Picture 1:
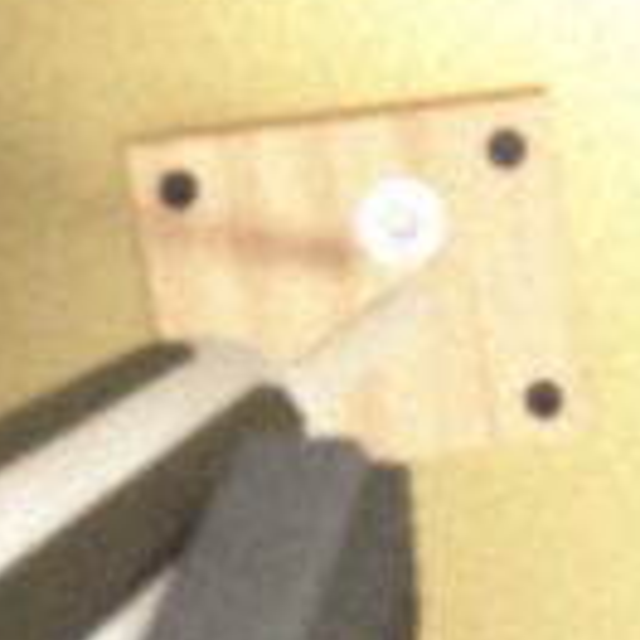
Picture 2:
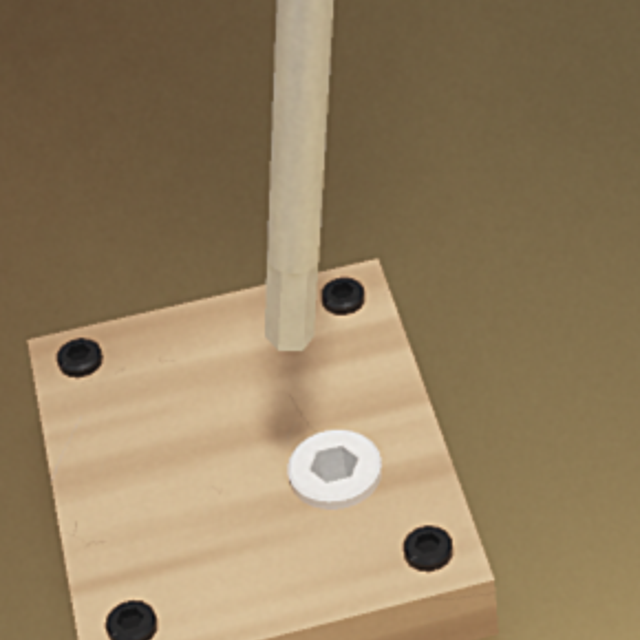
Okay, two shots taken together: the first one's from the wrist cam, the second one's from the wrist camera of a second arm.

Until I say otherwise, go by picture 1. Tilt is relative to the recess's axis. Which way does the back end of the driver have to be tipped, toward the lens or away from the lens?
Away from the lens
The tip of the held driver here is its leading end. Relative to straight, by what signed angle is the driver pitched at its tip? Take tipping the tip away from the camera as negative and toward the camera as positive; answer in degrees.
-8°
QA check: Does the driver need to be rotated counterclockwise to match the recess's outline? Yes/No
Yes
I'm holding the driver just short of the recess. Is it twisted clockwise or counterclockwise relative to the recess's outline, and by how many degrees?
Clockwise, 7 degrees.
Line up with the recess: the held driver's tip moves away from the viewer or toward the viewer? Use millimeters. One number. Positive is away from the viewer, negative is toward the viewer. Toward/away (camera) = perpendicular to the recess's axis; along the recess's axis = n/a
-1.3
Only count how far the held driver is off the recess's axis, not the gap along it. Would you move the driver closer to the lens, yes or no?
Yes
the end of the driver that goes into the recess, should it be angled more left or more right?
left
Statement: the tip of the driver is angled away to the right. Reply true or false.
true
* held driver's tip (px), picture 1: (411, 299)
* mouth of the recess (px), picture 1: (399, 222)
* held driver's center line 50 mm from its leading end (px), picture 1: (306, 384)
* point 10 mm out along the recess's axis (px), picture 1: (392, 245)
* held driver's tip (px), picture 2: (289, 338)
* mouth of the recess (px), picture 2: (333, 462)
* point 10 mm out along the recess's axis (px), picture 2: (323, 400)
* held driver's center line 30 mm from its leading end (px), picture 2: (301, 77)
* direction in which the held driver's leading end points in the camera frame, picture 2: [-0.09, 0.77, 0.64]
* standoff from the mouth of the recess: 22.6 mm
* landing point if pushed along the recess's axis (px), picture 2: (315, 487)
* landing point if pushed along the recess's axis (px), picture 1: (425, 241)
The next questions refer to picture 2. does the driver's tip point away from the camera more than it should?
no
